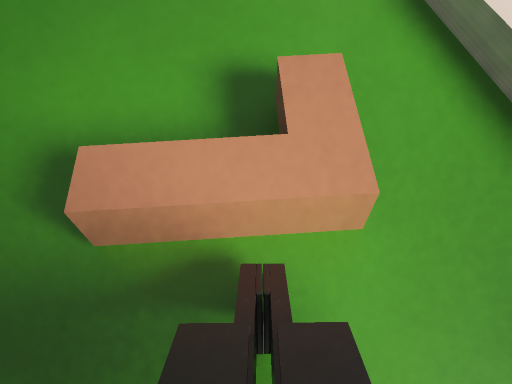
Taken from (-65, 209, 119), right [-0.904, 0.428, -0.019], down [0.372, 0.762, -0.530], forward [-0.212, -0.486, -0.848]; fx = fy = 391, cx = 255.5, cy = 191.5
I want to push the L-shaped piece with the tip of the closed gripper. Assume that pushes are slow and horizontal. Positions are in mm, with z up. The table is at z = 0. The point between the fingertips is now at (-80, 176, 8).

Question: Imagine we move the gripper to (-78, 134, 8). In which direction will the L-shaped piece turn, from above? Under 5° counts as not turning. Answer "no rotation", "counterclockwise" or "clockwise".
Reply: clockwise

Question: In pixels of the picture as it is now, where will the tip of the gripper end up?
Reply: (203, 183)

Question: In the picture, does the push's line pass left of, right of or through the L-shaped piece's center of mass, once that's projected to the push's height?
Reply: Left of it

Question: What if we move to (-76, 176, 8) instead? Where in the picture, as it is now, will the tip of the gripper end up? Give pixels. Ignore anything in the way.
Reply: (248, 298)

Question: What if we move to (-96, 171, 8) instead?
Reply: (301, 254)
